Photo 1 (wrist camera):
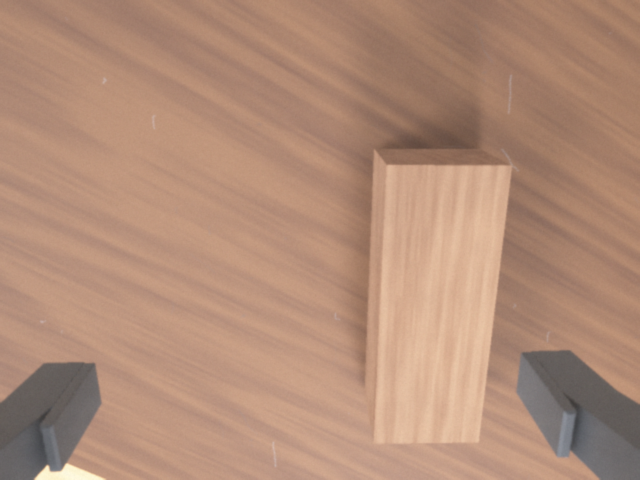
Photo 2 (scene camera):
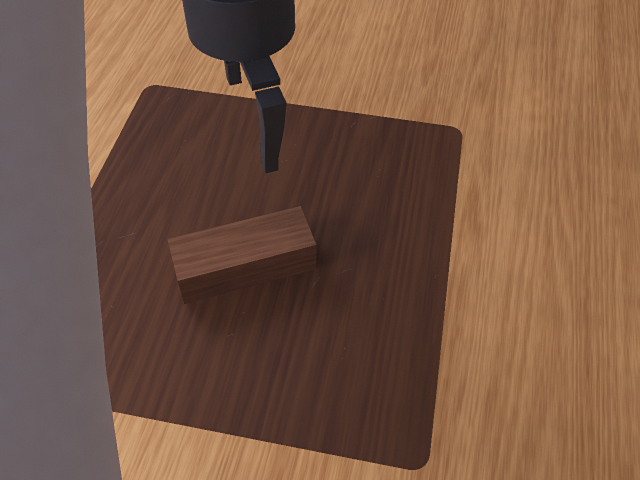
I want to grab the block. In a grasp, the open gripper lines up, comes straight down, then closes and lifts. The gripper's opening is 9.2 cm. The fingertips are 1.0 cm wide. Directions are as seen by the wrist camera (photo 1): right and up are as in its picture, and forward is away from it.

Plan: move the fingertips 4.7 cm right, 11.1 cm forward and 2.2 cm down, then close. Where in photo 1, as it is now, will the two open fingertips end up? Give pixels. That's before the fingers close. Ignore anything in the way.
(317, 365) and (533, 359)

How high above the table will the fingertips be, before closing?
2.4 cm

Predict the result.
It's held firmly, and lifts cleanly.

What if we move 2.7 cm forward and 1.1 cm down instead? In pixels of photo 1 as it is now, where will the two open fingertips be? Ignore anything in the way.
(139, 395) and (481, 387)
